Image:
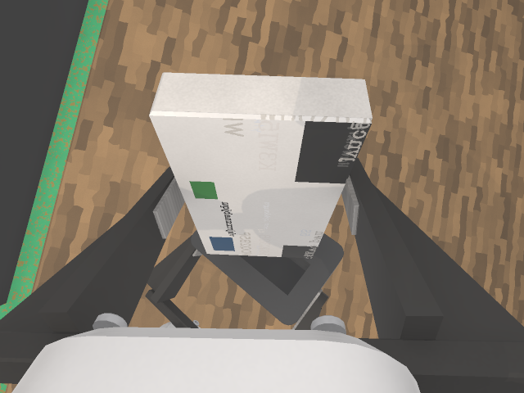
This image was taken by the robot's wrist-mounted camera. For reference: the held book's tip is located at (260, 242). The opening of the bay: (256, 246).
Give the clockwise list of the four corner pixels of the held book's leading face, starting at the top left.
(211, 227), (310, 231), (311, 257), (208, 252)

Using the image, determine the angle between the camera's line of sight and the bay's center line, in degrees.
15°

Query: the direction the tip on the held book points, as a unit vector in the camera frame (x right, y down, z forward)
[-0.01, 0.51, 0.86]

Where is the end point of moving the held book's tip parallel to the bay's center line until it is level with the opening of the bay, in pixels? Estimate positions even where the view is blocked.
(262, 245)

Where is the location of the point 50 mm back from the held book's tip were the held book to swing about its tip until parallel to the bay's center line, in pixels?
(244, 212)

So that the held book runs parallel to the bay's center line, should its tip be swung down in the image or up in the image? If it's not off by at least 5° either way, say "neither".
Up

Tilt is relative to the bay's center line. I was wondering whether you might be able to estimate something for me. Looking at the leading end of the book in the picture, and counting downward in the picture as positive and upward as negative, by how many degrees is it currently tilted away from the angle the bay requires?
+9°

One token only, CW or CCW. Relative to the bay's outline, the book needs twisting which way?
CW

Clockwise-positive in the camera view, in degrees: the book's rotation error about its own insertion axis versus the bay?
-37°

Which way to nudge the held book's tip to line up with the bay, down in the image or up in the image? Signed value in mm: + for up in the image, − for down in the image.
-0.1

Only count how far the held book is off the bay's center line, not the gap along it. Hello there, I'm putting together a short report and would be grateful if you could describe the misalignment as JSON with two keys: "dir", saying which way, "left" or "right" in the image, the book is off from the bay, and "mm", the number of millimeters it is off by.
{"dir": "right", "mm": 3.2}

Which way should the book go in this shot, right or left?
It should go left.

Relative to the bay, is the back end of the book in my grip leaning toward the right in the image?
Yes

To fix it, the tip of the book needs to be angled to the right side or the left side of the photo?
It needs to be angled to the right side.
